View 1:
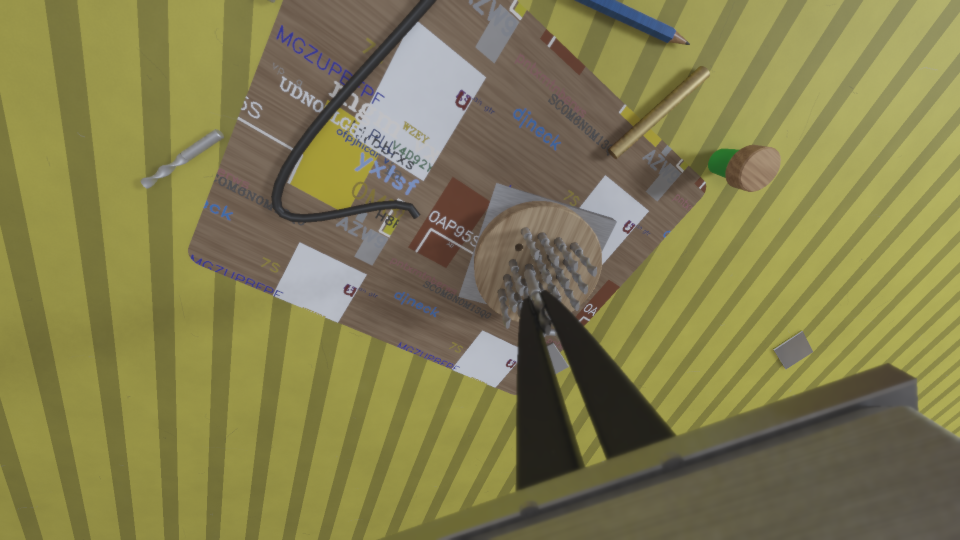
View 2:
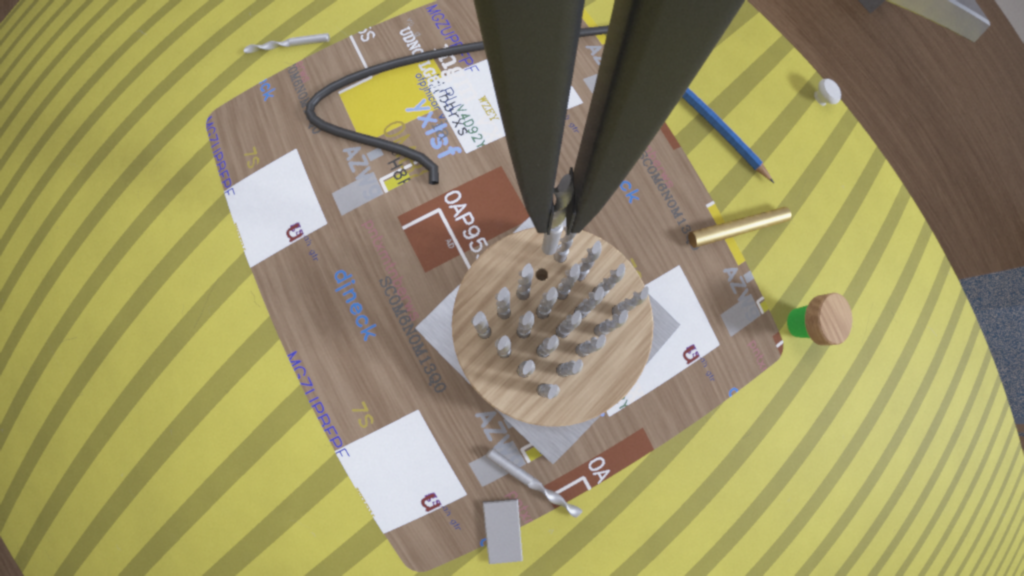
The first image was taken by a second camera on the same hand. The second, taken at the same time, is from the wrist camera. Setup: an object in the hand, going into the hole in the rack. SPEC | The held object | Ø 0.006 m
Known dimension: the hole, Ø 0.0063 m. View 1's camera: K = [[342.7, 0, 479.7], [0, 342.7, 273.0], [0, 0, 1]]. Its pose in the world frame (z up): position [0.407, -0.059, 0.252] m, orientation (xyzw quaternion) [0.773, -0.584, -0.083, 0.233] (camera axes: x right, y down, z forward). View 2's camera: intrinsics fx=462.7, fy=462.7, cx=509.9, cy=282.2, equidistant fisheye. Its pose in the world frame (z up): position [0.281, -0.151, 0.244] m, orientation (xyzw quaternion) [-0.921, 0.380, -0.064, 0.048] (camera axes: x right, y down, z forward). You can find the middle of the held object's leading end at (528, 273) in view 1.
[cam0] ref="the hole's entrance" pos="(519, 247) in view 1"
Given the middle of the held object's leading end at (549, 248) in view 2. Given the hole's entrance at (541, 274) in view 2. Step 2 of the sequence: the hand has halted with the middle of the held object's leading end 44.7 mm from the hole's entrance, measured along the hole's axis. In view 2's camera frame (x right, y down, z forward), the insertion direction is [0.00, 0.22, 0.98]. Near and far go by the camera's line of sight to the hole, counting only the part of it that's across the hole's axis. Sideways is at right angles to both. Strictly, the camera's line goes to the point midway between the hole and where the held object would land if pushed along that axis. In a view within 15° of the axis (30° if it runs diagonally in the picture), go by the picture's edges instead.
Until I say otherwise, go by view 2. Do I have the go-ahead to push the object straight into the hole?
Yes. It's lined up and straight, so push it straight in.
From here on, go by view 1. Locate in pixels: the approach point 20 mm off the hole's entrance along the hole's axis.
(522, 258)
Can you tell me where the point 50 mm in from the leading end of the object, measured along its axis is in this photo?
(543, 316)
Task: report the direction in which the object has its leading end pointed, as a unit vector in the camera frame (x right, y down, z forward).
[-0.02, -0.43, 0.90]
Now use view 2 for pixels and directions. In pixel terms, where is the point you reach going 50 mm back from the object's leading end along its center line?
(560, 199)
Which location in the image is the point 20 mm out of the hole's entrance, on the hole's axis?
(544, 264)
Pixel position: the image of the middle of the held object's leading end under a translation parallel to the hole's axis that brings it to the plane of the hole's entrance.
(541, 274)
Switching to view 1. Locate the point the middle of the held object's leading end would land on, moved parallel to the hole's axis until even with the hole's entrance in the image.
(518, 247)
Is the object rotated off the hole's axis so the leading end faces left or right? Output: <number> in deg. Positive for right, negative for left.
1
